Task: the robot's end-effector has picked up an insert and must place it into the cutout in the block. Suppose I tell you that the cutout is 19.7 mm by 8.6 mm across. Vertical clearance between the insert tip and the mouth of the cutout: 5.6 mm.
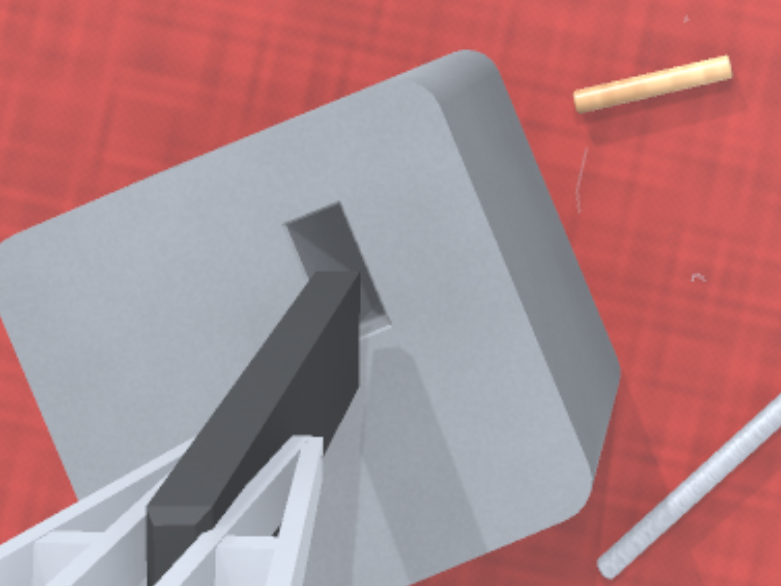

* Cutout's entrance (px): [337, 275]
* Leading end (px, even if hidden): [340, 325]
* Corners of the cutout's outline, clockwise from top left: [285, 225], [338, 203], [389, 325], [335, 347]
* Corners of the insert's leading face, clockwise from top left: [326, 275], [353, 275], [353, 374], [326, 374]
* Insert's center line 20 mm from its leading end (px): [299, 392]
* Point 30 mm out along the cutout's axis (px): [257, 345]
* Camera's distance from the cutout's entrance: 19.8 cm
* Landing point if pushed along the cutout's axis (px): [352, 312]
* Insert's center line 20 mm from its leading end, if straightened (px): [288, 376]

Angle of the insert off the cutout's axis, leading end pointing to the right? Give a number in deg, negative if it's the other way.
-4

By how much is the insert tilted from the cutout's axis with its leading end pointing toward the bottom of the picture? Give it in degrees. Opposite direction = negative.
-6

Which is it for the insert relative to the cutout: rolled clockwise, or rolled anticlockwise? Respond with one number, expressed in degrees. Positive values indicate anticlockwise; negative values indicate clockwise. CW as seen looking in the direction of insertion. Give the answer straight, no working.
-24

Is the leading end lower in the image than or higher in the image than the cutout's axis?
Lower

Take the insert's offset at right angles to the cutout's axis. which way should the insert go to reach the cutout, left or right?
left

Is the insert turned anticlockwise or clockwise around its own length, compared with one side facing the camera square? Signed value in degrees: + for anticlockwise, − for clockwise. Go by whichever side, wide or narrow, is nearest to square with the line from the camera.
29
